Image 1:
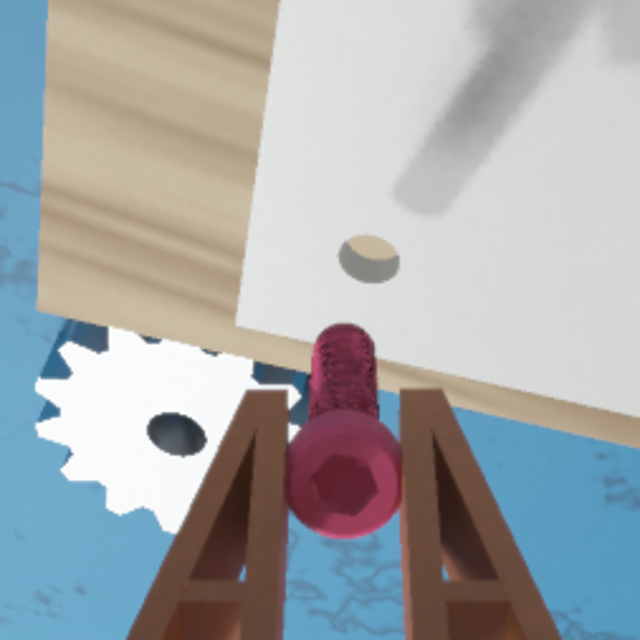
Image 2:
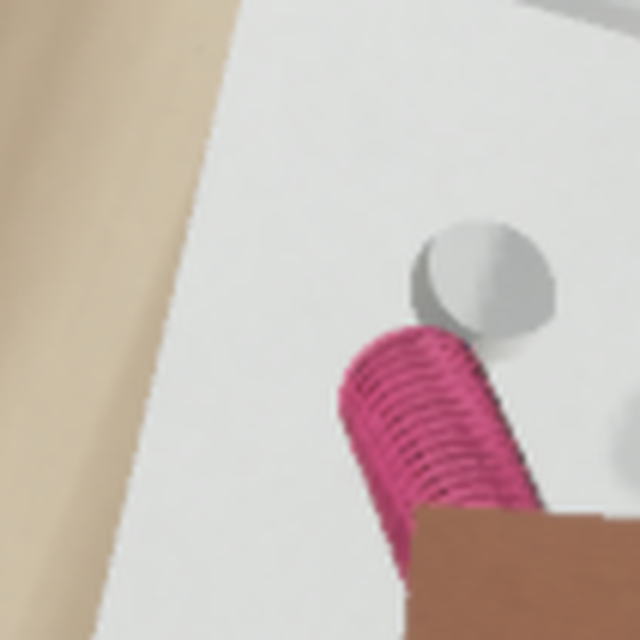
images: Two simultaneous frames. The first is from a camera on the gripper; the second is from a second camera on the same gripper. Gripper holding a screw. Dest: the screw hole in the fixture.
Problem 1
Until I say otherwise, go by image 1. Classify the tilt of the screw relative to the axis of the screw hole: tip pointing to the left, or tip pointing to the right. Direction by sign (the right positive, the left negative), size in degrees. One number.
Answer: -4

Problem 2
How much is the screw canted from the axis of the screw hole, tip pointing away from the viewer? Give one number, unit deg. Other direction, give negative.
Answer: 26
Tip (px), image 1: (344, 351)
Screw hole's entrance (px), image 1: (369, 259)
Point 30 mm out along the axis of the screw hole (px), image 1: (312, 475)
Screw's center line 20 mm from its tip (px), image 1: (344, 423)
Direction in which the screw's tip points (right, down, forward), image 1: [0.00, -0.29, 0.96]
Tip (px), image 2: (411, 389)
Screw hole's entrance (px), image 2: (482, 292)
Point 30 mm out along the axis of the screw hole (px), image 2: (311, 531)
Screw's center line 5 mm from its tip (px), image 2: (437, 453)
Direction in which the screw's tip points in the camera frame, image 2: [-0.22, -0.50, 0.84]
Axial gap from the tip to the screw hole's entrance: 13.7 mm
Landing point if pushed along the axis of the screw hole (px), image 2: (482, 290)
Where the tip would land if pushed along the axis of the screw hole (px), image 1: (368, 259)

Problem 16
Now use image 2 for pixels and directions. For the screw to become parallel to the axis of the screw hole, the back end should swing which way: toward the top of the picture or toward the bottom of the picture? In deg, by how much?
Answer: Up, 12 degrees

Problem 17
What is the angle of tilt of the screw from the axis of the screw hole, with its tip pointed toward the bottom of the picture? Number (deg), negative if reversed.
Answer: -12
